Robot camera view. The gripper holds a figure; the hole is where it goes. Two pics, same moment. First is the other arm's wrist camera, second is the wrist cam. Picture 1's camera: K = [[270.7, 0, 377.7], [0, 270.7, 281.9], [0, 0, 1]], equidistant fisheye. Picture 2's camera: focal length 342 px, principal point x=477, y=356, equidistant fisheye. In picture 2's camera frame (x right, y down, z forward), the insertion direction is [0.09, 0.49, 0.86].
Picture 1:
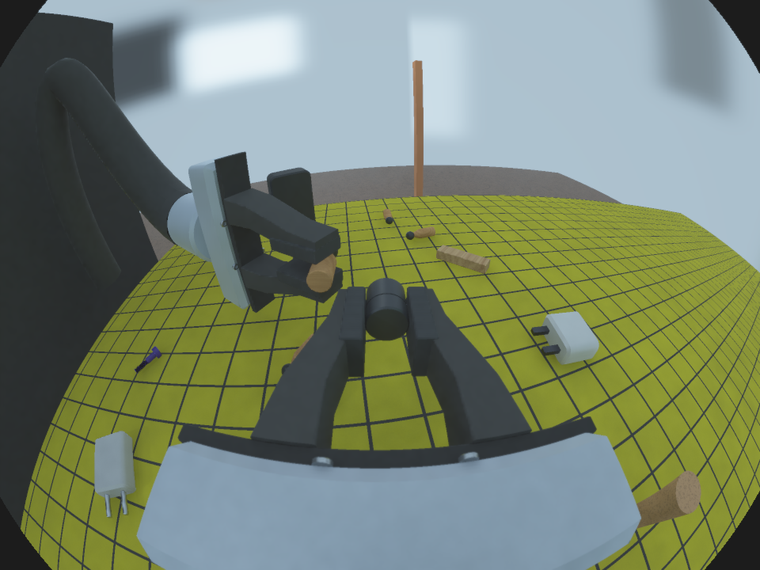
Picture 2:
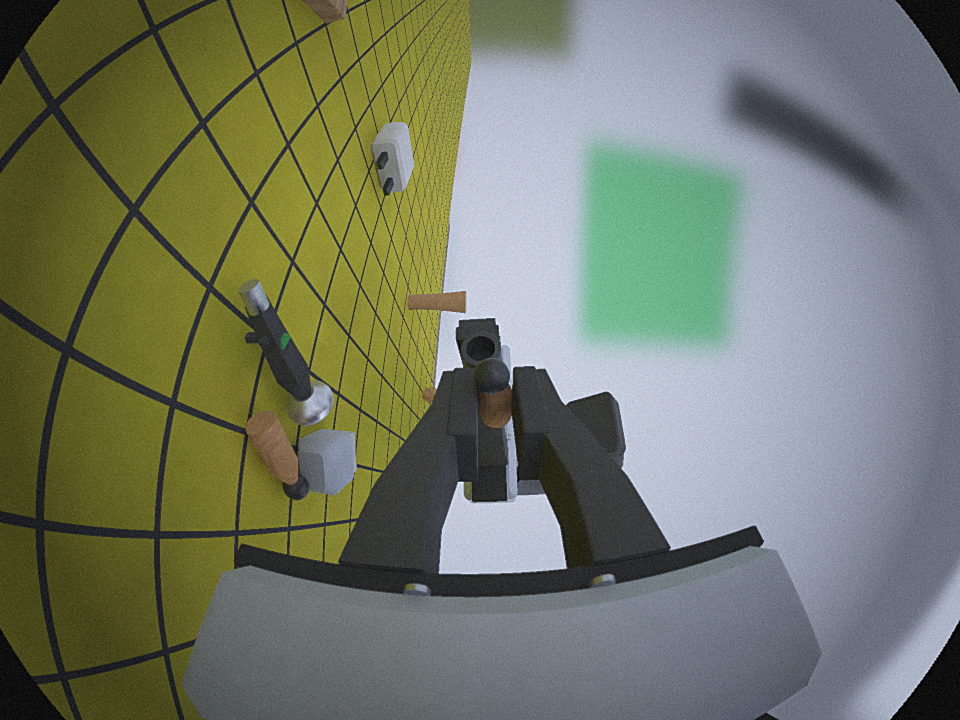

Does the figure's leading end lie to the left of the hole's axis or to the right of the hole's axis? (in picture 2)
right
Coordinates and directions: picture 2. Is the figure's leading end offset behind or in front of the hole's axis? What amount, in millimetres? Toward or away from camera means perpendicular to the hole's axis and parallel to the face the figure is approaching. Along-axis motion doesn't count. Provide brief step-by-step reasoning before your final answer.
Picture 2: leading end at x=496, y=413, hole at x=480, y=348
Picture 1: leading end at x=319, y=281, hole at x=385, y=294
Let g be the gap along the axis, d the offset away from picture 2's camera, and s the offset to the right in picture 2
s ≈ 2.7 mm
In picture 2 it looks -27.6 mm out along the axis: 0.52 g + 0.85 d - 0.01 s = -27.6
In picture 1 it looks 7.6 mm out along the axis: 0.55 g - 0.14 d + 0.82 s = 7.6
Solving: g = 1.3 mm, d = -33.3 mm
=> in front, 33.3 mm
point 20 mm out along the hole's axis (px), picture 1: x=384, y=274
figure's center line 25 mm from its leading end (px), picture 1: x=326, y=259
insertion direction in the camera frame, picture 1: [0.01, 0.51, -0.86]
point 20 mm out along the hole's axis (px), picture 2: x=476, y=323
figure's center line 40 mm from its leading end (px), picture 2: x=491, y=371
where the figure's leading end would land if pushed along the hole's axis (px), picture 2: x=496, y=414
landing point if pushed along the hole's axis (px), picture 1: x=318, y=283
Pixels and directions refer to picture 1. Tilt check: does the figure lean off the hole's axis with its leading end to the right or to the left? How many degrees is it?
right, 1°
